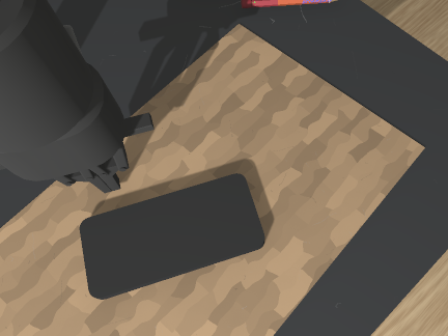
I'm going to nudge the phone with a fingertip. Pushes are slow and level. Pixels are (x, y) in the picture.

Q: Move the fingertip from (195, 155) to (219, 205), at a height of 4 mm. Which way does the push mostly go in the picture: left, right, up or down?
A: down

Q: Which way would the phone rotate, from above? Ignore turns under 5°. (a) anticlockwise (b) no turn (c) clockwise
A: c
